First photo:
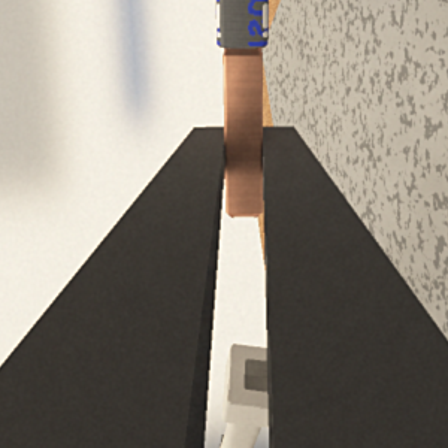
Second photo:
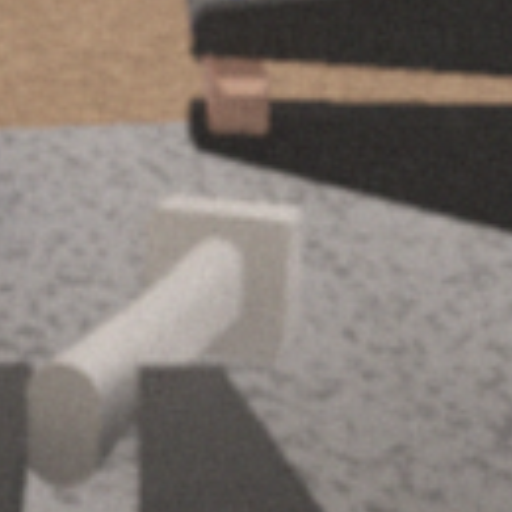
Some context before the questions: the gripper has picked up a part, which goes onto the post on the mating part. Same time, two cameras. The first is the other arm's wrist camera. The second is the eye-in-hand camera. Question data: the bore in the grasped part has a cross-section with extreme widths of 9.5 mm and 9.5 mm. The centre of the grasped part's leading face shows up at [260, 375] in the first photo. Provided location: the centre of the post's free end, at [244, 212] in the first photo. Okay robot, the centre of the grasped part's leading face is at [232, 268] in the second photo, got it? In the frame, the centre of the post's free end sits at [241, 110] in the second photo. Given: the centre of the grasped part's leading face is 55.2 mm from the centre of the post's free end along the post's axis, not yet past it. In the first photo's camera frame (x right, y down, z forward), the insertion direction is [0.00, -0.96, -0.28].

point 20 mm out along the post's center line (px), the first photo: [244, 279]
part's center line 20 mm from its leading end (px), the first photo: [248, 411]
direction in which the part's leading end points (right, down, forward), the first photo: [0.18, -0.82, -0.54]
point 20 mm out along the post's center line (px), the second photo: [250, 150]
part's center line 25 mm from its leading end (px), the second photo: [184, 313]
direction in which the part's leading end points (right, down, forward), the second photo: [0.29, -0.21, 0.93]
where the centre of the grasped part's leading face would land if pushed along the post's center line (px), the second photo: [211, 133]
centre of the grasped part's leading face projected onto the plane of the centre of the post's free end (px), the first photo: [260, 203]

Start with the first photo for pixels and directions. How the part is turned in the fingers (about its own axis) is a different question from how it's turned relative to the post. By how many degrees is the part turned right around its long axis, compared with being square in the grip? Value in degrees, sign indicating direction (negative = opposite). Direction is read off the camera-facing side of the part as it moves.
2

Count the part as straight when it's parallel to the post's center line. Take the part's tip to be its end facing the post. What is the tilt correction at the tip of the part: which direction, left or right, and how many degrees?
Left, 10°

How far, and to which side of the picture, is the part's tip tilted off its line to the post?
10° to the right

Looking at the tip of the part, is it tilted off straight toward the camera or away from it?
Toward

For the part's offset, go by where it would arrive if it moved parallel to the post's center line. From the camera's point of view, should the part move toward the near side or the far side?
Toward the near side.

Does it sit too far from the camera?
Yes.
